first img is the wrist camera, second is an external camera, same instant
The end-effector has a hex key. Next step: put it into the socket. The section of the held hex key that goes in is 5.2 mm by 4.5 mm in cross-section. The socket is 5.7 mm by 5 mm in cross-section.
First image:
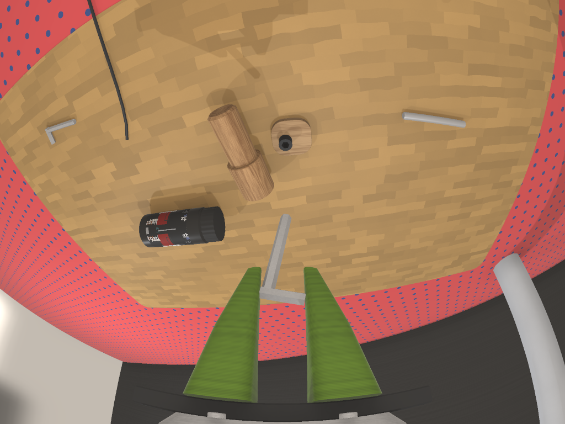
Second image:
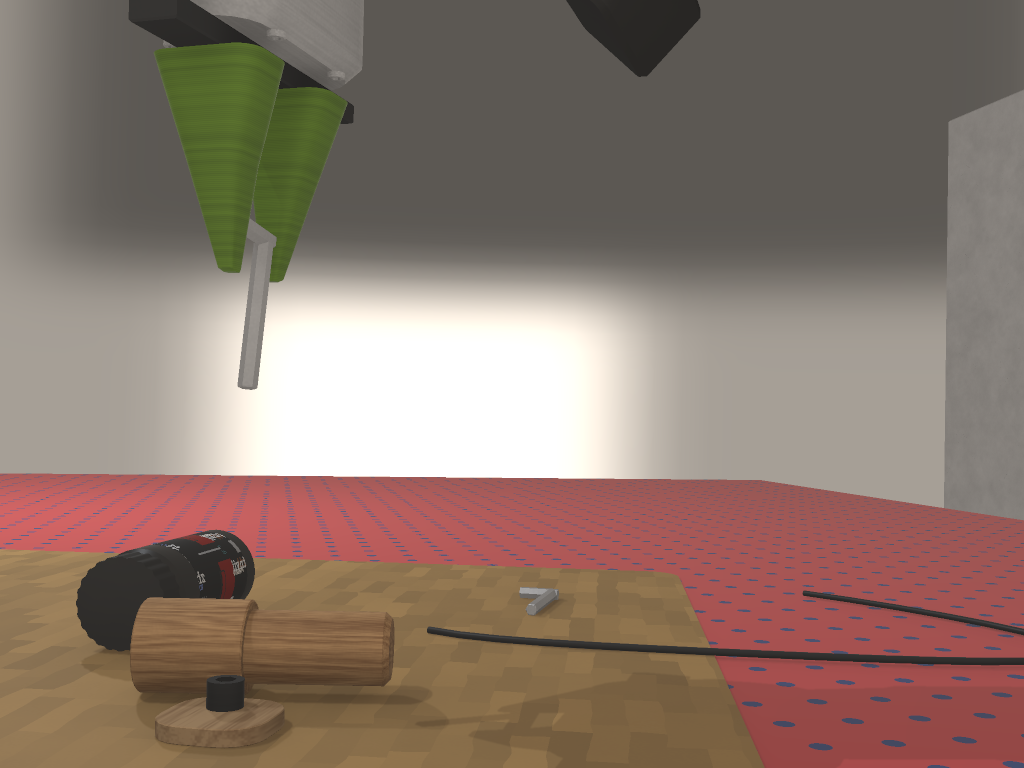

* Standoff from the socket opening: 76.8 mm
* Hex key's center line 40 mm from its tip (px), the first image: (267, 290)
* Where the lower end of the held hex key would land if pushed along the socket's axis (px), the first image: (285, 140)
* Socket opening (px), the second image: (225, 679)

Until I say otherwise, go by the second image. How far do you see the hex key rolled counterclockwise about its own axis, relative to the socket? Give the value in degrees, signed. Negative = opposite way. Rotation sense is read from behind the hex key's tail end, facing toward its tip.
-5.9

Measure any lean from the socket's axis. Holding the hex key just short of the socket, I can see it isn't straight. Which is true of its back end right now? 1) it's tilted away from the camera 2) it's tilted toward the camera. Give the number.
1

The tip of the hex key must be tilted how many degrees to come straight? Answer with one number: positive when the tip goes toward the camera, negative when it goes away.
-9.6°
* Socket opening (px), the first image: (285, 145)
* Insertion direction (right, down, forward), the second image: [-0.02, 1.00, -0.02]
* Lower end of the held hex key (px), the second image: (247, 388)
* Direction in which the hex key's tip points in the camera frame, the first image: [0.18, -0.69, 0.70]
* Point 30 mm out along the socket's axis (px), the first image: (285, 168)
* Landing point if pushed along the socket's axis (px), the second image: (239, 680)
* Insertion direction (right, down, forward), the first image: [0.00, -0.69, 0.72]

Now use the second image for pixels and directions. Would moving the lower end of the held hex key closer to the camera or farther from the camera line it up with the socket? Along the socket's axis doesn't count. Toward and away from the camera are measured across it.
Farther

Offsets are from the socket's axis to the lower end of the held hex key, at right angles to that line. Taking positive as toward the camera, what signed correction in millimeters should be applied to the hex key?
-1.6 mm
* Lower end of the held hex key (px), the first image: (286, 217)
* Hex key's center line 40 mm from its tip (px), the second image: (263, 244)

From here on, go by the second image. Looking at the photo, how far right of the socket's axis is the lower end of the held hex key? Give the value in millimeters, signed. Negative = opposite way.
+3.4

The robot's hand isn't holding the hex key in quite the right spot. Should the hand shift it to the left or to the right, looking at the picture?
It should shift it to the left.

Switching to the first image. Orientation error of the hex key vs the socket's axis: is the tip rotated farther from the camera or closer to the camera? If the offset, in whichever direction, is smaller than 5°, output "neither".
neither
